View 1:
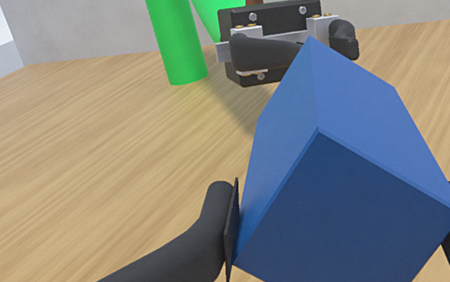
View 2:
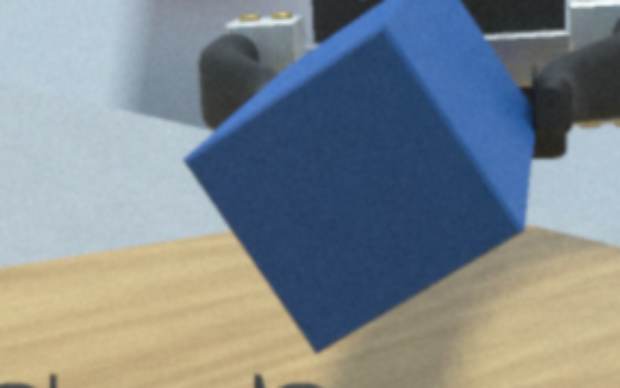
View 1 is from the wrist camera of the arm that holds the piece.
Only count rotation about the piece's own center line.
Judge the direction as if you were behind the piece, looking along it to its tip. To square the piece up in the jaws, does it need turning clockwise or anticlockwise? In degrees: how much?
31° anticlockwise

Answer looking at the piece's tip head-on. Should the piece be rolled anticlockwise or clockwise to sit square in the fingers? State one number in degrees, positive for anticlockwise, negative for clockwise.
-31

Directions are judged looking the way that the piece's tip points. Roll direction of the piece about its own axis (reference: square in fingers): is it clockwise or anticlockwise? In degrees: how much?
31° clockwise

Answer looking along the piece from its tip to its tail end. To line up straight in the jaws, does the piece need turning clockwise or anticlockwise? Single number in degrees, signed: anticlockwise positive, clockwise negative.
-31
